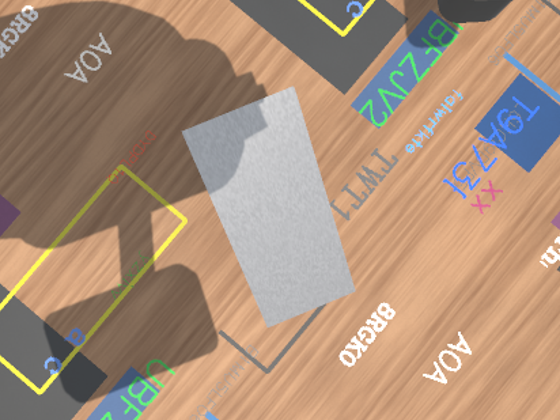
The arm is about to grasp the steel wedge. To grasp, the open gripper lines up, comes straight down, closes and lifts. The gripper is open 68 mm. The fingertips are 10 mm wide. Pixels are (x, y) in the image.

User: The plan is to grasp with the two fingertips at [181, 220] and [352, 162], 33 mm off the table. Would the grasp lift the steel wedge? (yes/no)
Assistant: yes
